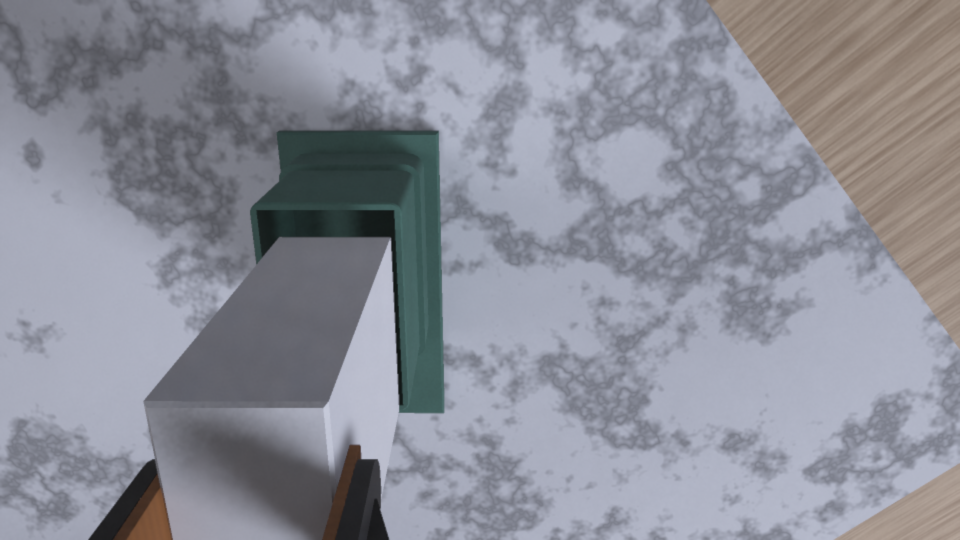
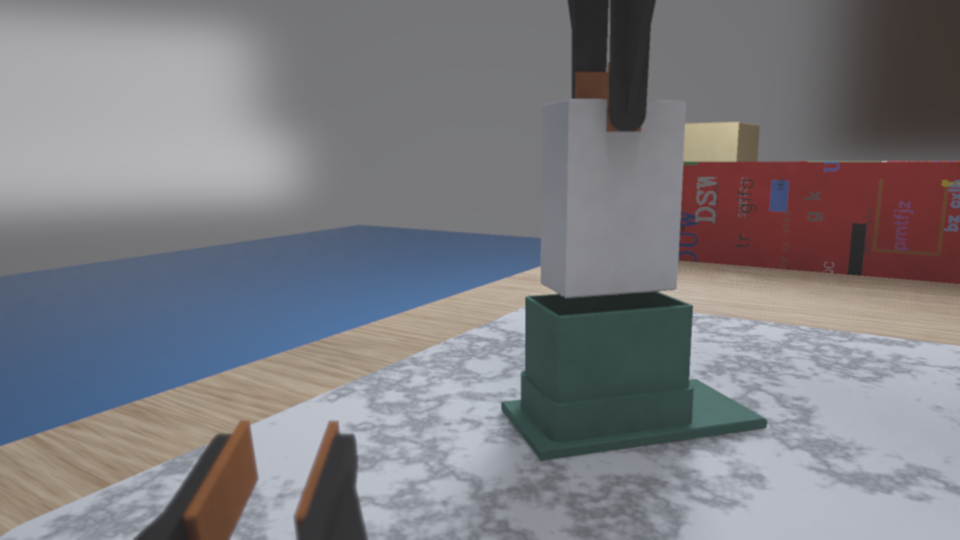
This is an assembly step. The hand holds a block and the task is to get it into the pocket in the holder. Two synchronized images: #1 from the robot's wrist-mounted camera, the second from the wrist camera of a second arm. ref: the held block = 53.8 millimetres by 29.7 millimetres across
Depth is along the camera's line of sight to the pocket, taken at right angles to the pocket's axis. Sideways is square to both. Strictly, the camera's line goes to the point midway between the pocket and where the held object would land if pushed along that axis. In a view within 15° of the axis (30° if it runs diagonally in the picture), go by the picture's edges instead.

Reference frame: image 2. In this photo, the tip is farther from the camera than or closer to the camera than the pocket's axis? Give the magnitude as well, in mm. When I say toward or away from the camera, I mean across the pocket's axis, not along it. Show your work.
Image 2: tip at (606, 287), pocket at (606, 300)
Image 1: tip at (342, 326), pocket at (333, 313)
Let g be the gap along the axis, d the offset away from image 2's camera, and s the offset to the right in image 2
s ≈ 0.1 mm
In image 2 it looks 6.1 mm out along the axis: 0.97 g + 0.23 d = 6.1
In image 1 it looks 3.9 mm across the axis (right is positive): 1.0 d - 0.01 s = 3.9
Solving: g = 5.4 mm, d = 3.9 mm
So: 3.9 mm farther
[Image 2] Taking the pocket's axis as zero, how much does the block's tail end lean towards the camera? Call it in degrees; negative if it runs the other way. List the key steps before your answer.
If it were straight, the block would be seen about 78° from end-on
It's seen about 78° from end-on
Its tail end leans 78 - 78 = 0°
So: 0
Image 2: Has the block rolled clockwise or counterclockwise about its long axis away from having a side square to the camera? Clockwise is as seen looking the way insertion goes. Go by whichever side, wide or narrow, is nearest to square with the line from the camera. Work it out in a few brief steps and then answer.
Across its tip, its midline runs from (553, 291) to (657, 283)
Square to the camera, that would run from (549, 285) to (665, 289)
So it's rolled about 27° counterclockwise
So: counterclockwise
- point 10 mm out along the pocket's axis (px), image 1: (326, 328)
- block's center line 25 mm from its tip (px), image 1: (324, 371)
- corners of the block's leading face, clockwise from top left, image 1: (283, 239), (388, 239), (396, 406), (301, 406)
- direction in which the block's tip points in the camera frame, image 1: [0.00, -0.37, 0.93]
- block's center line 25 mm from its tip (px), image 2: (608, 233)
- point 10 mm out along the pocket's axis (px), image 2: (606, 279)
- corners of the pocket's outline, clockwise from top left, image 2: (528, 296), (645, 287), (689, 305), (559, 315)
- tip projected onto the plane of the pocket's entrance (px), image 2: (606, 298)
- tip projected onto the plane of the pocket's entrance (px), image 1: (345, 318)
